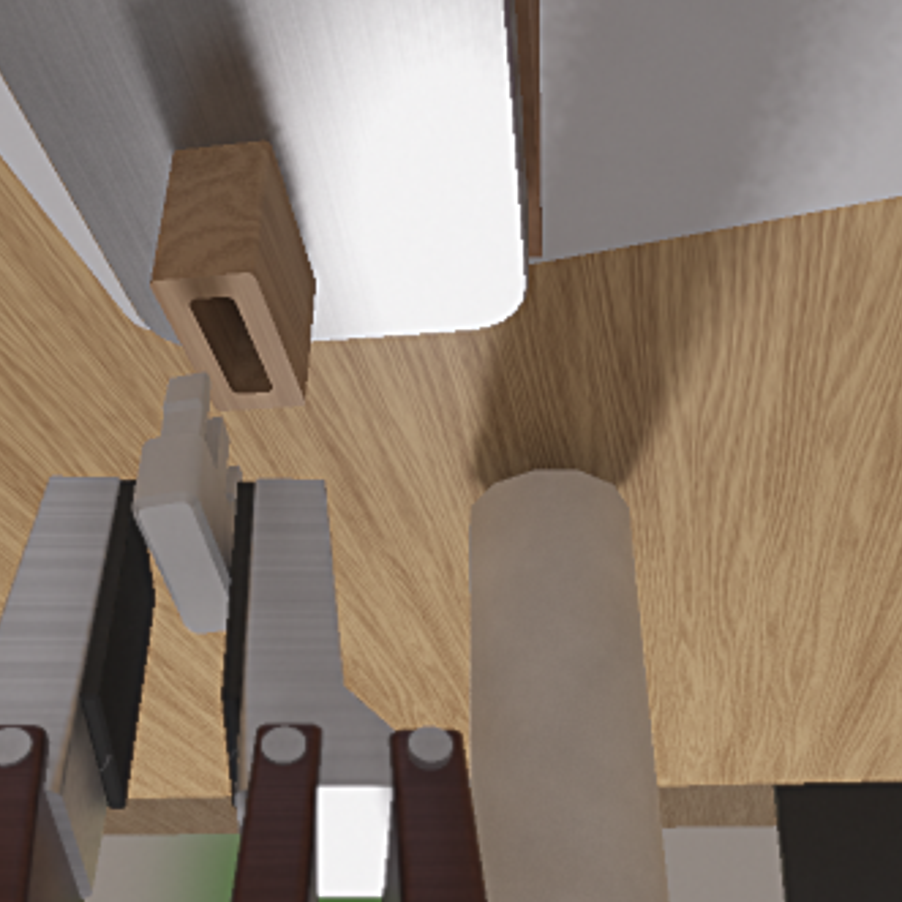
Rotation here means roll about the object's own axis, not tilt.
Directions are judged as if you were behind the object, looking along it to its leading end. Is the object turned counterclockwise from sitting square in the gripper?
Yes
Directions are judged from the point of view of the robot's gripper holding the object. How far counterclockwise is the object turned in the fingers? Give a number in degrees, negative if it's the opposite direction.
12
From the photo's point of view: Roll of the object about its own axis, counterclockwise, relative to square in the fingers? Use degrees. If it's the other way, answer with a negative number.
12
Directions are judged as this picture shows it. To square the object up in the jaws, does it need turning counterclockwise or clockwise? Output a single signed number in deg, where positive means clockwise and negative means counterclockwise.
12
